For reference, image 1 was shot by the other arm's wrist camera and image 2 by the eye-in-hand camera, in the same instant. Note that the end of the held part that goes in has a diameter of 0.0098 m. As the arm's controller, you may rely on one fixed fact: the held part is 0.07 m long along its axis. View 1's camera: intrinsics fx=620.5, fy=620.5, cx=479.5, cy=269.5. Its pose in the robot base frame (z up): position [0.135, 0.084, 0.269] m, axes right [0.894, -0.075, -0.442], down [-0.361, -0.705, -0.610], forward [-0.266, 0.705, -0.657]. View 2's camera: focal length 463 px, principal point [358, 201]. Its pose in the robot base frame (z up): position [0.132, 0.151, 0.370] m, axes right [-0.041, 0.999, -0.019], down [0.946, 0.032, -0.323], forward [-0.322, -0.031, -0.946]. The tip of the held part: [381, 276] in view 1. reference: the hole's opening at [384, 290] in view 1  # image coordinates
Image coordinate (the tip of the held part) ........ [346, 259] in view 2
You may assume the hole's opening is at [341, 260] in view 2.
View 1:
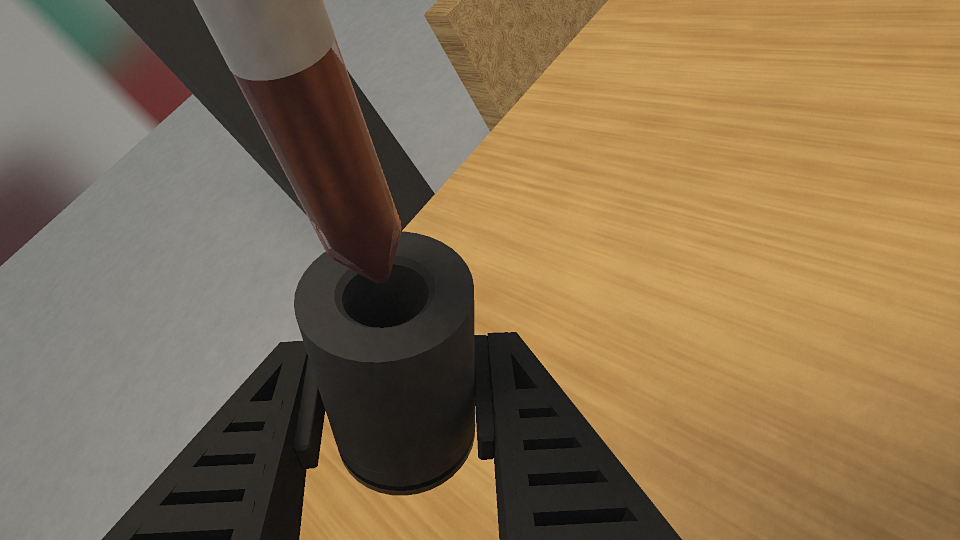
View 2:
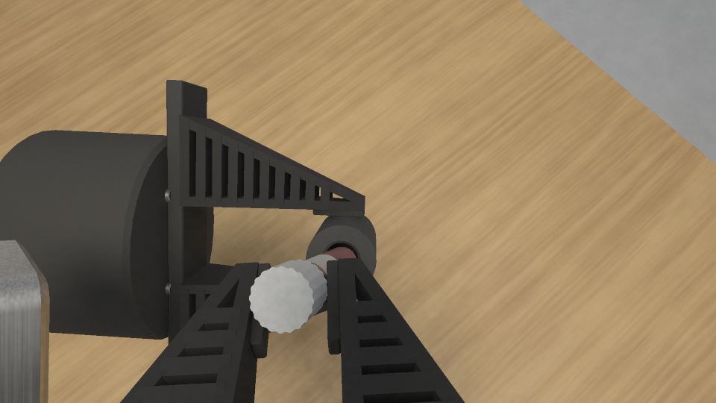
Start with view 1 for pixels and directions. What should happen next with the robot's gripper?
Swing the held part's rear end 9° to the right and 5° away from the viewer, pivoting on its tip. Move the held part 1.9 mm toward the viewer. Then guide it straight in.
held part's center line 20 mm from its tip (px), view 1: [332, 165]
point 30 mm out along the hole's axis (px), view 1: [352, 79]
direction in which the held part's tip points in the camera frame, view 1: [0.14, 0.61, 0.78]
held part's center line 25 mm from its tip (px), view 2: [331, 269]
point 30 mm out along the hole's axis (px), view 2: [333, 289]
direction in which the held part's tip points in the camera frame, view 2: [0.14, 0.02, 0.99]
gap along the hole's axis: 0.8 mm
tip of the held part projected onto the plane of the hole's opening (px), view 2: [346, 258]
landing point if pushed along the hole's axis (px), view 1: [381, 280]
